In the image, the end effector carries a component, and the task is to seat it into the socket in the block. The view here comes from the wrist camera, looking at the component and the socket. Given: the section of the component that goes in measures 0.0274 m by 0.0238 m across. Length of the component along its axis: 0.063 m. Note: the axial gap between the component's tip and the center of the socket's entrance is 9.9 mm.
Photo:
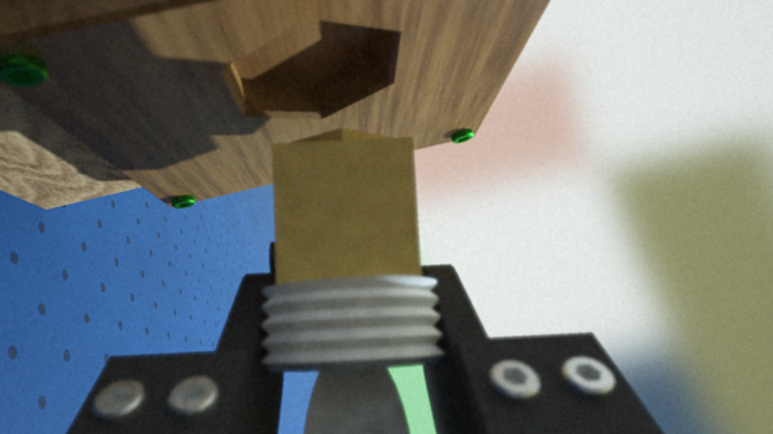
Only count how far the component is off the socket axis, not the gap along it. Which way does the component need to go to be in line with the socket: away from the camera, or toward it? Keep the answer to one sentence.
It needs to go toward the camera.
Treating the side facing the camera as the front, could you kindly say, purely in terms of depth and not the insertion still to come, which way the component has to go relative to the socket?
Toward the front
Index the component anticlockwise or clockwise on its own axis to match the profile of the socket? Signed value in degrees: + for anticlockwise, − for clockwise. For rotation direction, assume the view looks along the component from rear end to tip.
1
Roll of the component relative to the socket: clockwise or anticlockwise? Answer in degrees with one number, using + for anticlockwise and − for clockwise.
-1
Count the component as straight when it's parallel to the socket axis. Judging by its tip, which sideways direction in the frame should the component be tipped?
Left
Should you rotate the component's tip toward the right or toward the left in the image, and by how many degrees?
Toward the left, 11°
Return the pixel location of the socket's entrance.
(315, 78)
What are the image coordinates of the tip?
(343, 154)
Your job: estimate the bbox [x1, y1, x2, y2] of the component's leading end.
[282, 129, 403, 175]
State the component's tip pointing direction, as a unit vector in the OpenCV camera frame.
[-0.05, -0.94, 0.33]
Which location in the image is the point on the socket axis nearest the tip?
(328, 128)
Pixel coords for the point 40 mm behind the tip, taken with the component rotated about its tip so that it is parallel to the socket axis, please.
(398, 369)
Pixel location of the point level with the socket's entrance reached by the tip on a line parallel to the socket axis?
(331, 110)
